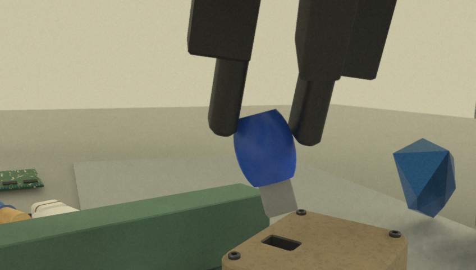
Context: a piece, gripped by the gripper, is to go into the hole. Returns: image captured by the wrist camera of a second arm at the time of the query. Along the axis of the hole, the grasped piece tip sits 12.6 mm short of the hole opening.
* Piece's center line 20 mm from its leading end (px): (268,160)
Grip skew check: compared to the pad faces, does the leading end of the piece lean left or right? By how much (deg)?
21.3° right
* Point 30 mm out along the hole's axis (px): (280,166)
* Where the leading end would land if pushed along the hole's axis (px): (282,244)
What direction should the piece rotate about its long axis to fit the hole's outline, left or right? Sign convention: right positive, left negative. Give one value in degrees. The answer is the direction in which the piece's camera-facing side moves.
-44.2
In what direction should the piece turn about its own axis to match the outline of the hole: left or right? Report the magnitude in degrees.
44.2° left
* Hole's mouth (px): (281,242)
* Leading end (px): (281,212)
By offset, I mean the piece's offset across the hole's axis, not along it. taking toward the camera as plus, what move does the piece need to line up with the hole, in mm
-1.5 mm
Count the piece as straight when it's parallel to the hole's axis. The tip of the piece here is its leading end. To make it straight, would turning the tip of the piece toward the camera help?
No
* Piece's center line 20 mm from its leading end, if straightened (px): (281,160)
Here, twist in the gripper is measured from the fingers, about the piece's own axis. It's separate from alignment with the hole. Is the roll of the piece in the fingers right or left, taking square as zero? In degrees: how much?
4.1° left
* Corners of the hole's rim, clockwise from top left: (260,241), (271,234), (301,242), (291,250)
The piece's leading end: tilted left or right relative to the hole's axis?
Right
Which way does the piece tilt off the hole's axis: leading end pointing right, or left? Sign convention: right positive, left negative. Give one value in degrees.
14.1
